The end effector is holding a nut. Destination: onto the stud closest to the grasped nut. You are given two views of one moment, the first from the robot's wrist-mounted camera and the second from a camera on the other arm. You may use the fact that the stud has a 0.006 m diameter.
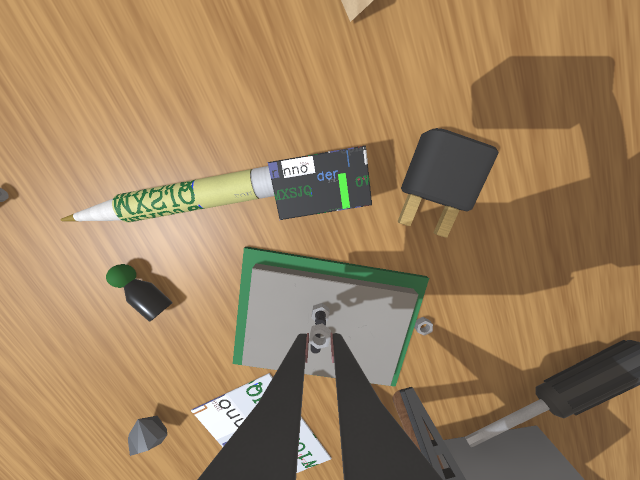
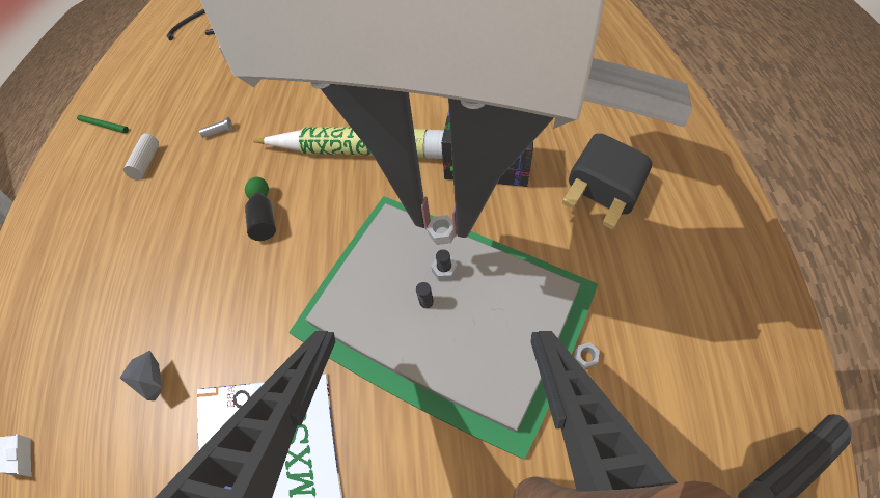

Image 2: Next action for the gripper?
Tilt the nut's tail end 7° to the right and 2° toward the viewer, pivoting on its leading end. Shift the nut 1.2 mm to the left and 2.9 mm toward the viewer. Then guide it straight on.
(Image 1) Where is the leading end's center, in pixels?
[320, 332]
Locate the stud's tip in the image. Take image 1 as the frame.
[320, 324]
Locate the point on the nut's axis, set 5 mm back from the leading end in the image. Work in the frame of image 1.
[319, 339]
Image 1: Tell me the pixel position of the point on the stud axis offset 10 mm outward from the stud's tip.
[320, 336]
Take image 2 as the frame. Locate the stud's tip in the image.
[442, 255]
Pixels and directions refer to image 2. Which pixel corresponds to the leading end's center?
[443, 233]
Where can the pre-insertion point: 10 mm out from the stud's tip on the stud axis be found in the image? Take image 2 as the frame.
[441, 242]
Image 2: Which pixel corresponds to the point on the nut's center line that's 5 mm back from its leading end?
[441, 226]
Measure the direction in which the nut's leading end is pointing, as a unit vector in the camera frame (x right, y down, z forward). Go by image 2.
[0.18, 0.52, 0.84]
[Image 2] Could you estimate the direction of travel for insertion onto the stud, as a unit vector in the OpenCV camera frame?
[0.06, 0.51, 0.86]
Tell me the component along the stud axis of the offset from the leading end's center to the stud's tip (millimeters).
11.4 mm
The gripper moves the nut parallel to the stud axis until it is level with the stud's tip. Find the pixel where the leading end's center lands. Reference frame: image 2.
[445, 248]
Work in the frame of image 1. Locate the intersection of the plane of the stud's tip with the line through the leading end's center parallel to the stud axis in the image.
[320, 319]
